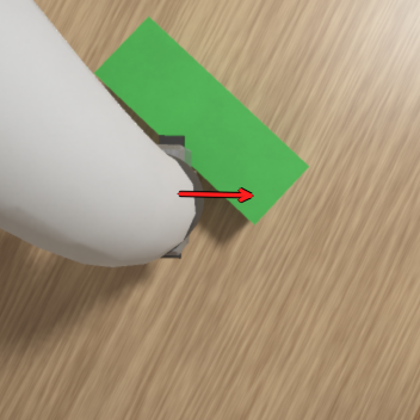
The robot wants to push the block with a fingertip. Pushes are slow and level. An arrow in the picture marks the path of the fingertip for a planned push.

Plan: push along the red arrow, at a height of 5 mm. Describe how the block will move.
It slides, and turns counterclockwise by about 20° (seen from above).
